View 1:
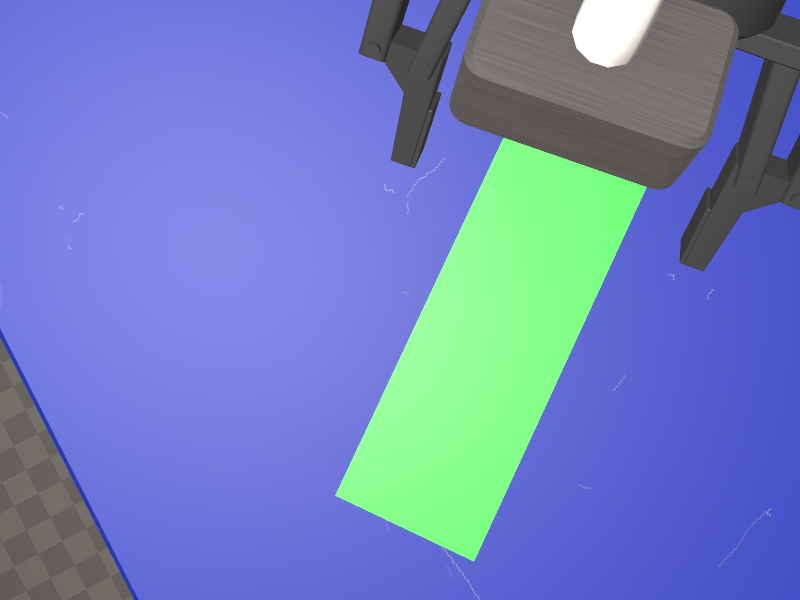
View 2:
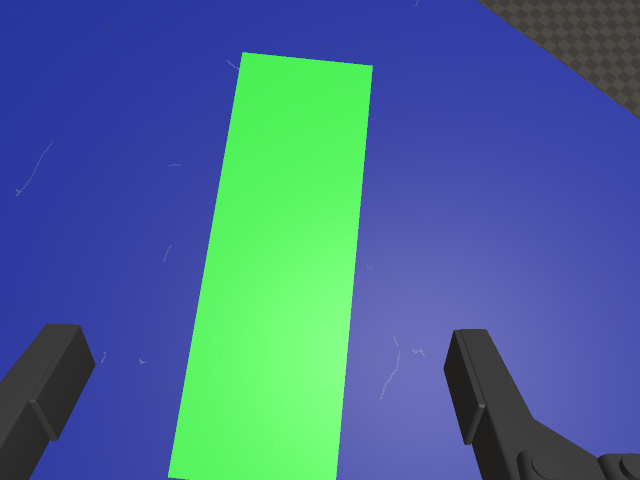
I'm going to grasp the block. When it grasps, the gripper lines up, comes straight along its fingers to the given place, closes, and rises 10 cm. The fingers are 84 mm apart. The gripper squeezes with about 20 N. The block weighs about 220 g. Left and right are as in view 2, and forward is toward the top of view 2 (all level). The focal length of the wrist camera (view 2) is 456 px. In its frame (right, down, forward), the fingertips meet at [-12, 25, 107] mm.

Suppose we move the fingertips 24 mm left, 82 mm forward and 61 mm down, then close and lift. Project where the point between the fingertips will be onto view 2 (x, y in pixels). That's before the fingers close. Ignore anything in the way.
[229, 144]

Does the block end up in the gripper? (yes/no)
no
